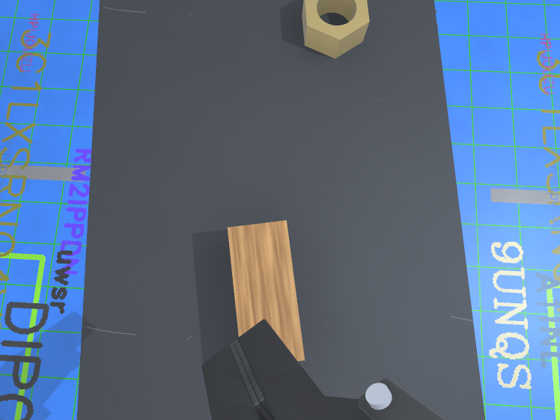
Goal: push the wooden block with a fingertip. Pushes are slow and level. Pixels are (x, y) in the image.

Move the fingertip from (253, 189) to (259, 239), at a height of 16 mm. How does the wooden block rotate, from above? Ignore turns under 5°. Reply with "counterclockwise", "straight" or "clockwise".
straight

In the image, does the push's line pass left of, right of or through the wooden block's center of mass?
Through it

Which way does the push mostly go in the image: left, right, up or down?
down
